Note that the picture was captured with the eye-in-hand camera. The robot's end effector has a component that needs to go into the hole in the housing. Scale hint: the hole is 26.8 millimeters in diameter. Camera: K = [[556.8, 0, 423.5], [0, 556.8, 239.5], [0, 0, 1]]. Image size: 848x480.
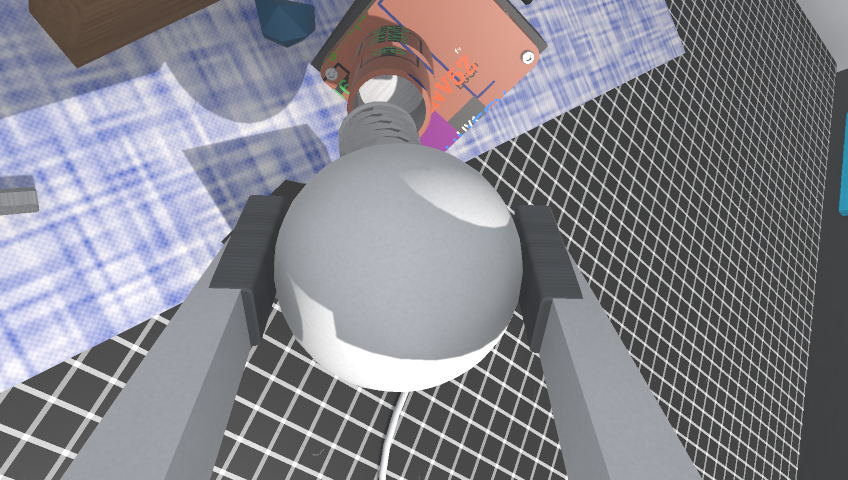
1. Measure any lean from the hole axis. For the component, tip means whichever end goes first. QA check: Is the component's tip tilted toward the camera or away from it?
The tip is tilted 6.2° toward the camera.

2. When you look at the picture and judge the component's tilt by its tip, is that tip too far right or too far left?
The tip is too far left.

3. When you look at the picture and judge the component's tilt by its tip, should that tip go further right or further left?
The tip should go further right.

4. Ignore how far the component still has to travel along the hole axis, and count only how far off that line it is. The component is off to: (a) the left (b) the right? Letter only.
a

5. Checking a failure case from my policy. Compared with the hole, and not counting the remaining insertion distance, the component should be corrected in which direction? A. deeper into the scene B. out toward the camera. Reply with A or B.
A

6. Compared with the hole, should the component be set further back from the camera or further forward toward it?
Further back

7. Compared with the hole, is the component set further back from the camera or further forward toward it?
Further forward
